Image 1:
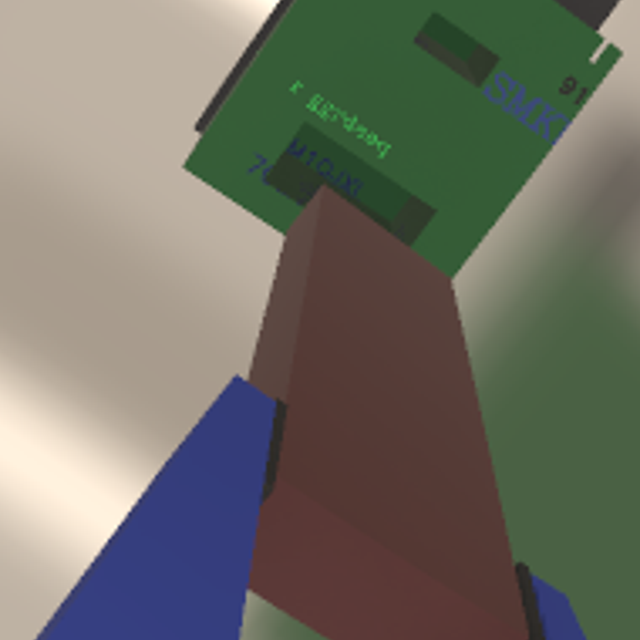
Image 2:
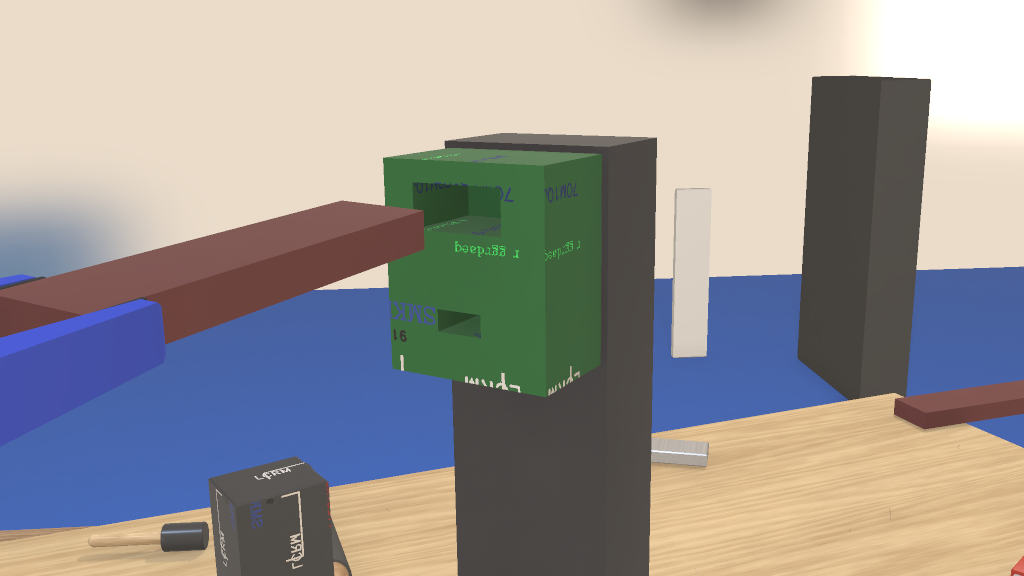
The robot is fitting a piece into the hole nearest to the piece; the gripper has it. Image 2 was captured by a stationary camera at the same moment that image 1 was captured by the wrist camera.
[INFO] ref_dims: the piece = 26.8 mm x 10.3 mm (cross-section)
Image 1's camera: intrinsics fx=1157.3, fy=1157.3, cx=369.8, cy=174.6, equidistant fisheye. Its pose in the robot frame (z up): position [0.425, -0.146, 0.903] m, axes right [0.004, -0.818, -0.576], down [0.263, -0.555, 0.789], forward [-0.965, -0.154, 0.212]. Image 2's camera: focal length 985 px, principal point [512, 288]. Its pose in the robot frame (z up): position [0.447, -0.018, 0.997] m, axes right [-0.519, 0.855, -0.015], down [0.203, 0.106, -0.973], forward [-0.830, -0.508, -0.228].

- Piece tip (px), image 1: [369, 255]
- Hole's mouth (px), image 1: [350, 195]
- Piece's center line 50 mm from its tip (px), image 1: [369, 368]
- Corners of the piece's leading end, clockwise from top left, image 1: [323, 183], [451, 278], [413, 324], [286, 231]
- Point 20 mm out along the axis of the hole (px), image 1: [349, 228]
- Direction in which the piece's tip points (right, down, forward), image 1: [0.00, -0.22, 0.98]
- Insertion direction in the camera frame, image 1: [0.00, -0.26, 0.96]
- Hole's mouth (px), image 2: [455, 209]
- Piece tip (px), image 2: [382, 224]
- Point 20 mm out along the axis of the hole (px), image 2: [414, 219]
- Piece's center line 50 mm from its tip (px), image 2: [248, 266]
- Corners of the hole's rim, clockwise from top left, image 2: [412, 182], [500, 187], [501, 237], [414, 229]
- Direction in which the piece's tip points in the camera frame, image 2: [0.49, -0.24, 0.84]
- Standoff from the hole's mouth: 29 mm
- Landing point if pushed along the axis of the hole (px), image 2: [444, 209]
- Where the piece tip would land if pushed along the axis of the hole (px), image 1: [368, 205]
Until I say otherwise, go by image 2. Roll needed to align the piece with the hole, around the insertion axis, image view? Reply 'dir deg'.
ccw 2
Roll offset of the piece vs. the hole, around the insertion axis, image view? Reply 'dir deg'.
cw 2
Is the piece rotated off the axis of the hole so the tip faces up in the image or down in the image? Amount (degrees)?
Up, 2°
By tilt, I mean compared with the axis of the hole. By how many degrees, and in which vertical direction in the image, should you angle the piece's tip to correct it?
2° down
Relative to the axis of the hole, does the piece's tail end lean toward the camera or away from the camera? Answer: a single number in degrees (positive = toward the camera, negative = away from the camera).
+1
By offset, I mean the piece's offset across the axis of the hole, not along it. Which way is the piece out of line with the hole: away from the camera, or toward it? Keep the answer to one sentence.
It is out of line away from the camera.
